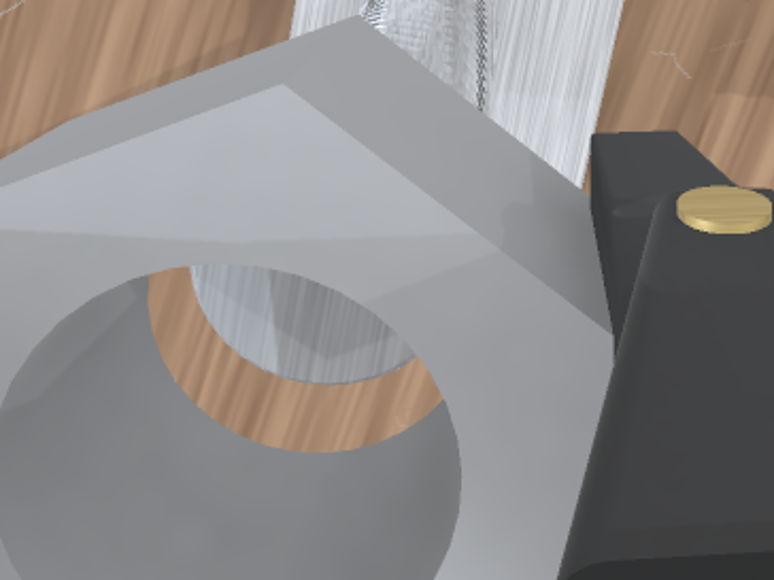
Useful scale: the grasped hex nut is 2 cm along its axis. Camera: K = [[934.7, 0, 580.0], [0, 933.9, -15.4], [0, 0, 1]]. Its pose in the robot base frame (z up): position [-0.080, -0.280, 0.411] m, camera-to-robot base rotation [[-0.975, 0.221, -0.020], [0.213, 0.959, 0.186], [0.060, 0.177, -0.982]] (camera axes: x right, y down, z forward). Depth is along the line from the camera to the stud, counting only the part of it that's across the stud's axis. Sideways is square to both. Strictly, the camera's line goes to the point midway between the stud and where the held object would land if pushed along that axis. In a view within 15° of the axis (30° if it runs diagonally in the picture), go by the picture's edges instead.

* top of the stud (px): (327, 265)
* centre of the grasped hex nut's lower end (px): (316, 301)
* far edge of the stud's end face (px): (280, 374)
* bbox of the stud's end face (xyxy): [194, 142, 457, 382]
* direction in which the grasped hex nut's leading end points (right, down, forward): [-0.05, -0.14, 0.99]
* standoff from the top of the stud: 8.3 mm
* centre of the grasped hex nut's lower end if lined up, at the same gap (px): (304, 317)
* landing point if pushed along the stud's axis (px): (338, 250)
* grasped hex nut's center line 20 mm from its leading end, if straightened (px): (236, 490)

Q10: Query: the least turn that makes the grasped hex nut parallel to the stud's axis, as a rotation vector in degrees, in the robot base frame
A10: [-2, 0, 0]

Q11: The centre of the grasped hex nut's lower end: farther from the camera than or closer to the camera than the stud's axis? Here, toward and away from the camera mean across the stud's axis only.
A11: closer

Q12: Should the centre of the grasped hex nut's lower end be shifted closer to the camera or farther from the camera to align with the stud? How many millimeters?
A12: farther, 1.6 mm

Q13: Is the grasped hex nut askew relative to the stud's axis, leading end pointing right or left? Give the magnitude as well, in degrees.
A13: right, 1.5°

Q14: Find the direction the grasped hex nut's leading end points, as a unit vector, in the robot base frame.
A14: [0.00, 0.04, -1.00]

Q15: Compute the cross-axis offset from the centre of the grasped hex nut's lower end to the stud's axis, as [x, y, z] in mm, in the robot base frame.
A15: [1.2, 1.1, 0.0]

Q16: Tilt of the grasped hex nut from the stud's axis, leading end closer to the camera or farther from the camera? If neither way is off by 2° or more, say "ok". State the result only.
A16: ok
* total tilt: 2.1°
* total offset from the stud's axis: 1.6 mm
